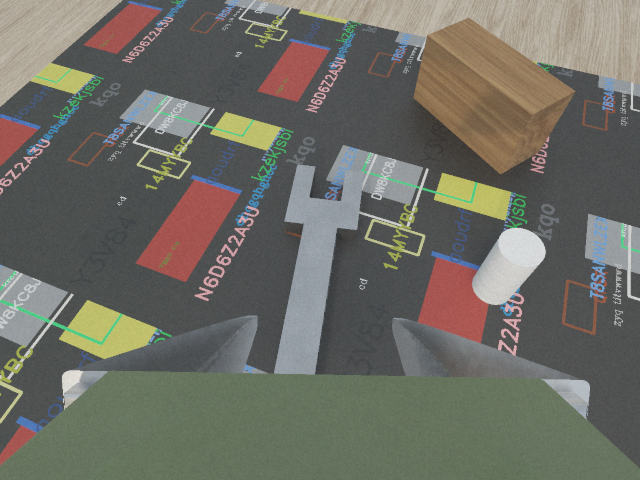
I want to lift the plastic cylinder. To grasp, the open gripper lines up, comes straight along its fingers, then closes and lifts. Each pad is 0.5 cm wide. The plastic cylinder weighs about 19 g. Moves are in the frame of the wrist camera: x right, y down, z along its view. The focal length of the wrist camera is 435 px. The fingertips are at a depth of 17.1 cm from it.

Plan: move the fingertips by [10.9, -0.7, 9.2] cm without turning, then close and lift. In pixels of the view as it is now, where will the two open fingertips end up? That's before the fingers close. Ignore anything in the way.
[458, 281] and [546, 282]

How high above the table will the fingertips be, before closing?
0.5 cm

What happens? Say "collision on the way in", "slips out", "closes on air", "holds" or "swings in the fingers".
holds
